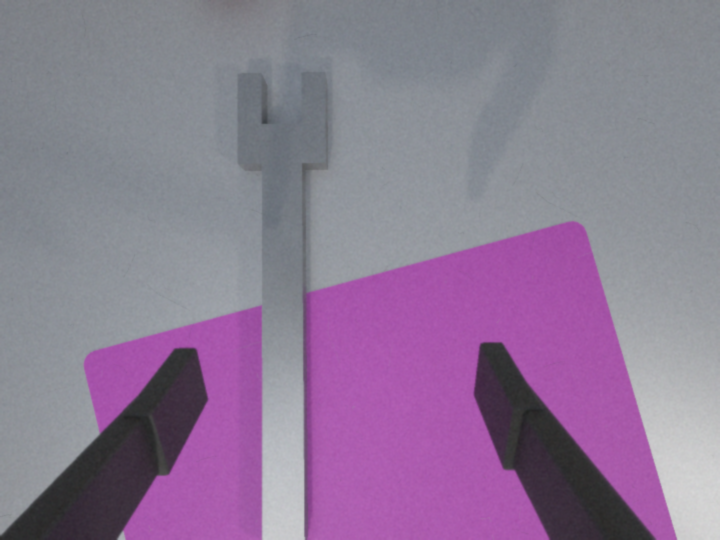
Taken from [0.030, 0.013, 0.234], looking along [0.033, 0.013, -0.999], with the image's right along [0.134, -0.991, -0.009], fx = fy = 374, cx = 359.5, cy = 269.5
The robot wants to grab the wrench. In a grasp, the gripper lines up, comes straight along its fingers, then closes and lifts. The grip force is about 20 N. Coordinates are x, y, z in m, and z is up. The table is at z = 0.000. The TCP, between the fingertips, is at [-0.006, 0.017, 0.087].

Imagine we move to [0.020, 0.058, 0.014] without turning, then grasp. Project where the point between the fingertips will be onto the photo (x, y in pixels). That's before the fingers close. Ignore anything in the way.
[284, 289]

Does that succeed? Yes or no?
Yes

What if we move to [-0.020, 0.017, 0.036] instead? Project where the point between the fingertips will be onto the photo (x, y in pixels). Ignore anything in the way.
[341, 377]

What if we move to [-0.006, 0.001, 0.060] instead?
[378, 363]
